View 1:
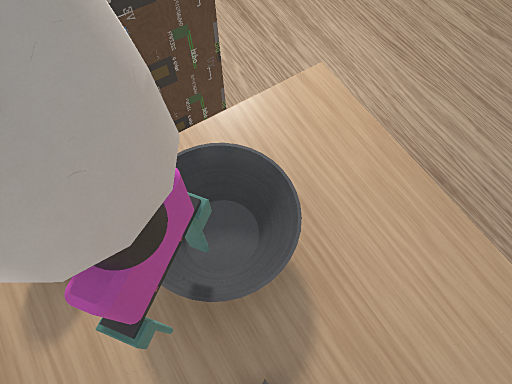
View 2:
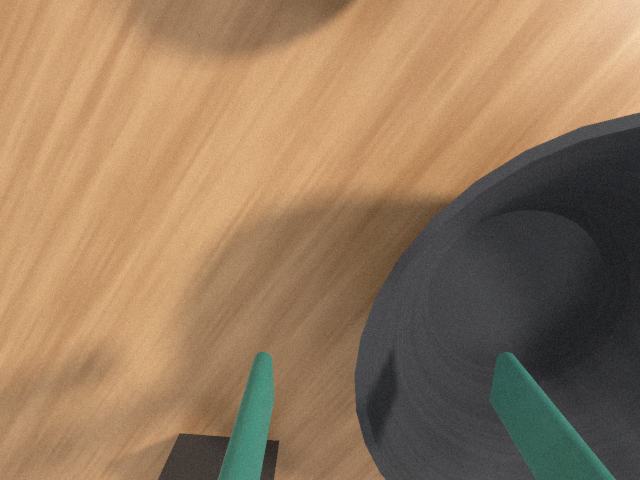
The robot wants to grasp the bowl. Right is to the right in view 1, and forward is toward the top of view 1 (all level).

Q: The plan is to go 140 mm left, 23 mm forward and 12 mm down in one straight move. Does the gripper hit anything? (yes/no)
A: yes
